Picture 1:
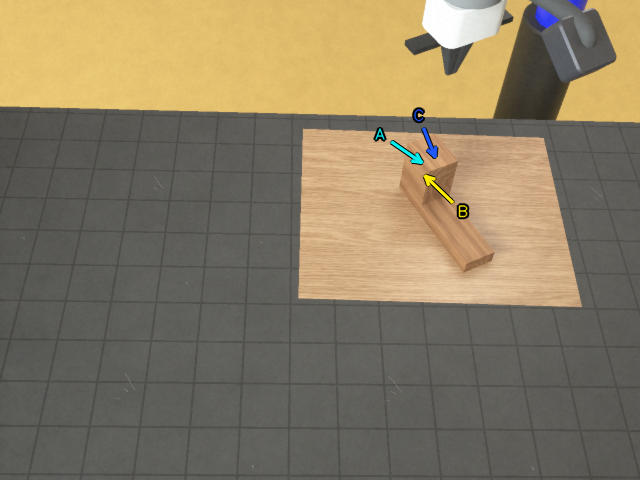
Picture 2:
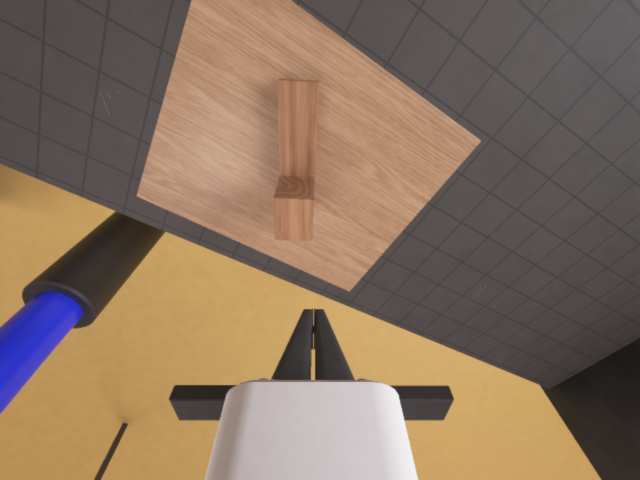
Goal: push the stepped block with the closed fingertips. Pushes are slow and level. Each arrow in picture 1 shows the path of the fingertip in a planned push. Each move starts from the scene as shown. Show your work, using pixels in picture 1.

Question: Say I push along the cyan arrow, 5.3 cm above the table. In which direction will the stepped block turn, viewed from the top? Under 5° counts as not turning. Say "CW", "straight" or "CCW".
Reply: Center of mass: (436, 192)
Path: (392, 142) to (421, 162)
Looking along the push, its line passes 0.1 cm left of the center of mass.
That leaves almost no lever to turn it.
Answer: straight

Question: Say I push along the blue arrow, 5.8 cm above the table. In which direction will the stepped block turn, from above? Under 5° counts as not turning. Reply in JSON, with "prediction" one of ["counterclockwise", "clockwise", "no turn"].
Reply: Center of mass: (436, 192)
Path: (423, 128) to (434, 156)
The line of the push goes through the center of mass.
That leaves almost no lever to turn it.
Answer: {"prediction": "no turn"}
